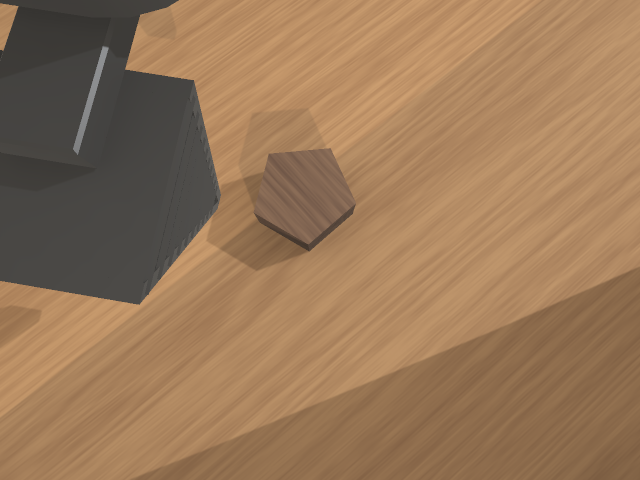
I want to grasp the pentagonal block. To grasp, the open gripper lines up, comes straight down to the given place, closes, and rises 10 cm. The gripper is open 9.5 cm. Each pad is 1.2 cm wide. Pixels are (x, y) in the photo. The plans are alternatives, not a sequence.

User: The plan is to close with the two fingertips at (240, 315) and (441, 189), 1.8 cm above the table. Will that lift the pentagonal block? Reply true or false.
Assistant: false

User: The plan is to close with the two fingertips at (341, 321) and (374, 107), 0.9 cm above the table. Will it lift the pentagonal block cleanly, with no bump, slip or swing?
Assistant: No

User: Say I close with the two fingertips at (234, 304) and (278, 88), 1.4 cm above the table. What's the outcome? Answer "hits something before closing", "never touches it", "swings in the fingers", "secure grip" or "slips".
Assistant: secure grip

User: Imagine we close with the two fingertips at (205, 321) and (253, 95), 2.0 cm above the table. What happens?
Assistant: The fingers miss it, and close on air.

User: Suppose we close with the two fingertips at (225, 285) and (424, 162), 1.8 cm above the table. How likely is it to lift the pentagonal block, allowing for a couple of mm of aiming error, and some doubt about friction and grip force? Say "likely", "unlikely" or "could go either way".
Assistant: could go either way

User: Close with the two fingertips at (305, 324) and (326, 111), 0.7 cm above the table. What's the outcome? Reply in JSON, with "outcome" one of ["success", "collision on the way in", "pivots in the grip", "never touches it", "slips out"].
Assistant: {"outcome": "success"}

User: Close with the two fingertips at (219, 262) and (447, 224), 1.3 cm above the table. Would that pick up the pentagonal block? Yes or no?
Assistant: No

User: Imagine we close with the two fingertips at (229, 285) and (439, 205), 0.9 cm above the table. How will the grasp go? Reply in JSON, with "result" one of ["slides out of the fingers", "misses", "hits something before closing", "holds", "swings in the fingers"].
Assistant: {"result": "slides out of the fingers"}

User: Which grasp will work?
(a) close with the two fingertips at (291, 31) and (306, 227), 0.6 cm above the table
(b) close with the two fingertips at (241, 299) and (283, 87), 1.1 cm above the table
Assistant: (b)

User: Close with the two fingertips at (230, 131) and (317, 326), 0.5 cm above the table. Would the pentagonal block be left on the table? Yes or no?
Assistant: Yes

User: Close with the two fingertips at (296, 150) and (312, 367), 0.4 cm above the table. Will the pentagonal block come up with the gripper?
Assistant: Yes

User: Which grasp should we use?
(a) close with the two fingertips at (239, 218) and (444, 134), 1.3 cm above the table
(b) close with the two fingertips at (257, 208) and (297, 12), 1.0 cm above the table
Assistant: (a)
